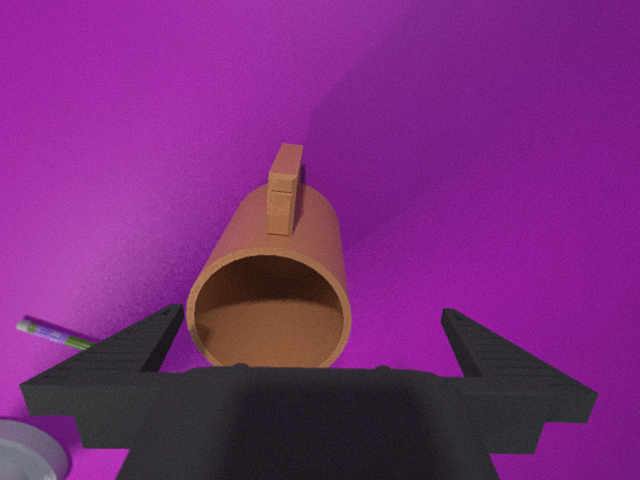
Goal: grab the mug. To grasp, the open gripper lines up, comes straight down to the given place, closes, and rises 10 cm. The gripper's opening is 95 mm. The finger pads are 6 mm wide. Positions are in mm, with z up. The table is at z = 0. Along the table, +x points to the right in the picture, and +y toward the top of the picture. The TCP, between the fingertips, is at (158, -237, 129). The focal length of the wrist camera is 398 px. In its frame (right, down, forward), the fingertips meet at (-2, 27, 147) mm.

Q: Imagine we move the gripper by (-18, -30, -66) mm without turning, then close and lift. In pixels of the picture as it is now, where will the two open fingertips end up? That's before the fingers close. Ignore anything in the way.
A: (195, 289) and (367, 292)

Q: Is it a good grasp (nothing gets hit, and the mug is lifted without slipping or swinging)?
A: Yes.
